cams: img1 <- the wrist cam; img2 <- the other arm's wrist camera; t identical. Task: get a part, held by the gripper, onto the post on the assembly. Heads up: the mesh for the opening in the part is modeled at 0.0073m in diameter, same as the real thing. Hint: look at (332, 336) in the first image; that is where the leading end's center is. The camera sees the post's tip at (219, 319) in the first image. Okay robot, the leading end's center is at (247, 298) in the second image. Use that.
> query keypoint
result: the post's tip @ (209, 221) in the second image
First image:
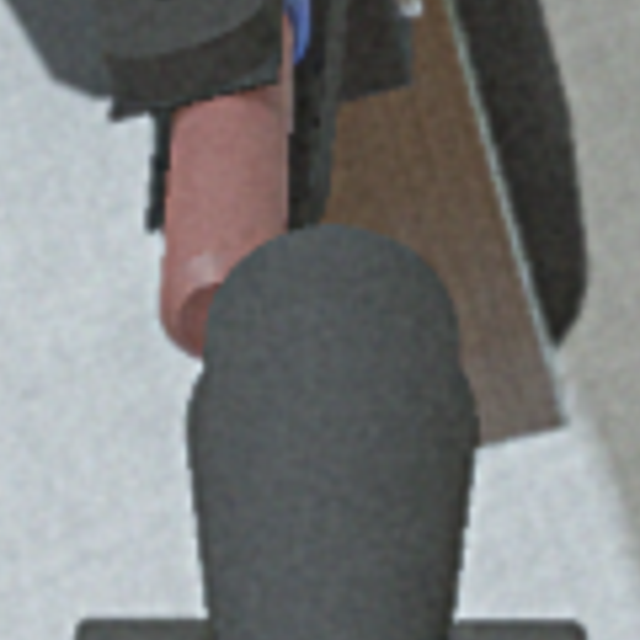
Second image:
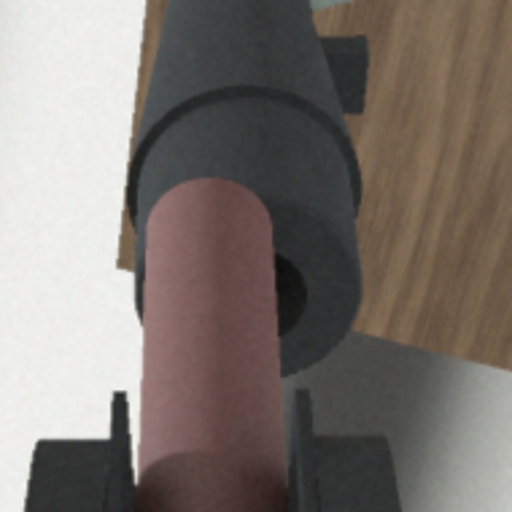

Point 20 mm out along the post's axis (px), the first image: (208, 506)
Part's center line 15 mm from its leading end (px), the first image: (331, 474)
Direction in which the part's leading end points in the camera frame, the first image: [-0.01, -0.45, 0.89]
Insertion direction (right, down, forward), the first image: [-0.01, -0.45, 0.89]
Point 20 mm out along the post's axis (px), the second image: (207, 43)
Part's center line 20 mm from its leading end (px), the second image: (241, 120)
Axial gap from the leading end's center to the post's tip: 0.6 mm
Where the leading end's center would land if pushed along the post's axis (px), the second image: (248, 305)
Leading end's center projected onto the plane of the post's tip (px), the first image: (332, 331)

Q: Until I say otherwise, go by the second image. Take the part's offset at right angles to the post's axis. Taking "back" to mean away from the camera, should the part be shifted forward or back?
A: forward

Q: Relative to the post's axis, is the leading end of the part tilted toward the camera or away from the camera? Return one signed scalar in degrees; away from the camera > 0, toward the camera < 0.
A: 0
